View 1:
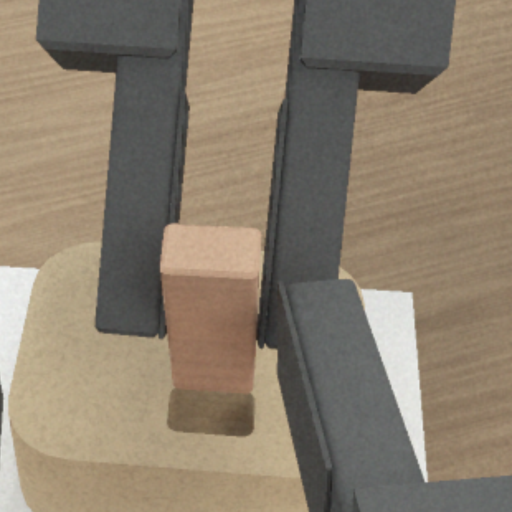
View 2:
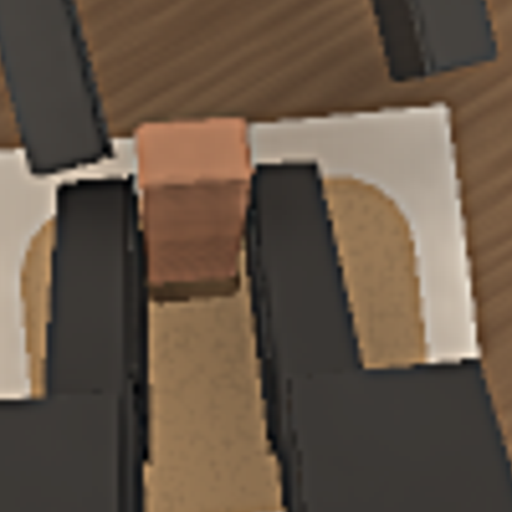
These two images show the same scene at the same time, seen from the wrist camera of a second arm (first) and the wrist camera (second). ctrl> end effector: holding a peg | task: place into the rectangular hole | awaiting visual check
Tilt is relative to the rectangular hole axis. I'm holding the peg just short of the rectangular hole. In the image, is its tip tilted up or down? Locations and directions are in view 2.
Down
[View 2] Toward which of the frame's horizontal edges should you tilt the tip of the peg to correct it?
Toward the top edge
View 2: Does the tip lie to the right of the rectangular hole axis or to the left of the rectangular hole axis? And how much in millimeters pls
0.1 mm left
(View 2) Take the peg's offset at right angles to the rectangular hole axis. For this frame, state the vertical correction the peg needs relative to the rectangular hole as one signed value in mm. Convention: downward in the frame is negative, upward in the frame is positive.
-1.0 mm
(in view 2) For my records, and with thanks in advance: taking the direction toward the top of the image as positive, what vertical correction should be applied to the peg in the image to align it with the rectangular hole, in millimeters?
-1.0 mm
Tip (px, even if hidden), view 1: (214, 370)
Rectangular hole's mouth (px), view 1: (211, 411)
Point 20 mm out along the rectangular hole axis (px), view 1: (216, 333)
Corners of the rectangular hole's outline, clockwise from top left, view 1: (170, 385), (255, 392), (253, 437), (166, 430)
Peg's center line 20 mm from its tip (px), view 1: (212, 310)
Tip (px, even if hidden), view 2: (189, 256)
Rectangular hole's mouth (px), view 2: (191, 269)
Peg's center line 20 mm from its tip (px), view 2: (191, 204)
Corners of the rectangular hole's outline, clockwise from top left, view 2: (140, 243), (235, 233), (241, 295), (146, 305)
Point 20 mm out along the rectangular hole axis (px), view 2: (190, 258)
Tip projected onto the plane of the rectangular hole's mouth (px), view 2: (190, 262)
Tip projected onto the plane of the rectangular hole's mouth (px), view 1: (211, 416)
